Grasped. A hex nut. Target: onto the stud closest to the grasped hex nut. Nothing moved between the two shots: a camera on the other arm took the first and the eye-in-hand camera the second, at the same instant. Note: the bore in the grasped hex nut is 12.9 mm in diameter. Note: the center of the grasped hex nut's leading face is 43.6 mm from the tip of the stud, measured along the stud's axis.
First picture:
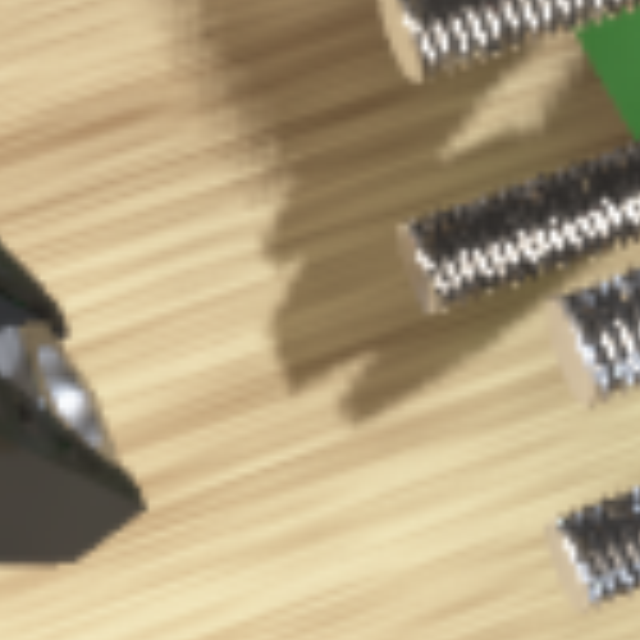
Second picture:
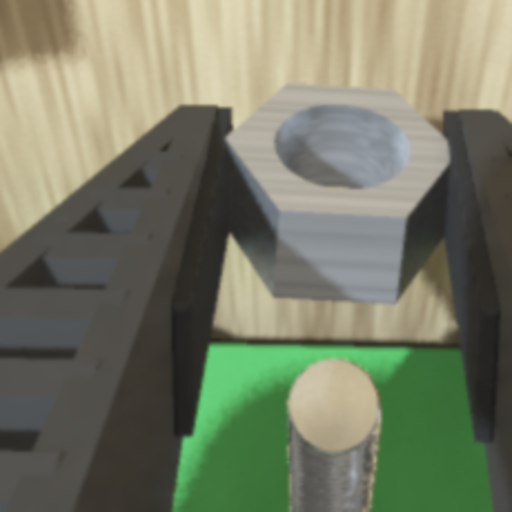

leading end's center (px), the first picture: (70, 395)
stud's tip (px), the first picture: (414, 269)
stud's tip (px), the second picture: (334, 404)
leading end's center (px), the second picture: (334, 229)
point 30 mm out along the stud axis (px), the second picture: (338, 293)
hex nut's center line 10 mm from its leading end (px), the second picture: (341, 146)
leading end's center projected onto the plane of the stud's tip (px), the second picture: (328, 403)
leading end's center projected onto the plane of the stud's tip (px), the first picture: (416, 274)

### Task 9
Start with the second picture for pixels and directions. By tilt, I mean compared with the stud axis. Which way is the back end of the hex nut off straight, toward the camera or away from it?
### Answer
Away from the camera, by 20.8°.

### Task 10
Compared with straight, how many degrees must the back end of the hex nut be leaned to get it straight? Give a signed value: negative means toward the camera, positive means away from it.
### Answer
-20.8°

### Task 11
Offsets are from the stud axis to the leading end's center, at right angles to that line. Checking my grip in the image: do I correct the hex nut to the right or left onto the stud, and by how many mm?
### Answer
Right, 0.7 mm

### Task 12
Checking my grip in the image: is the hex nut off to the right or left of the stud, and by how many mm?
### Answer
Left, 0.7 mm

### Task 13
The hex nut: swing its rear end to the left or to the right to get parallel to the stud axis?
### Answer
left

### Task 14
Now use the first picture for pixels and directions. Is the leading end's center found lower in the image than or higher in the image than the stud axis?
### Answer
lower
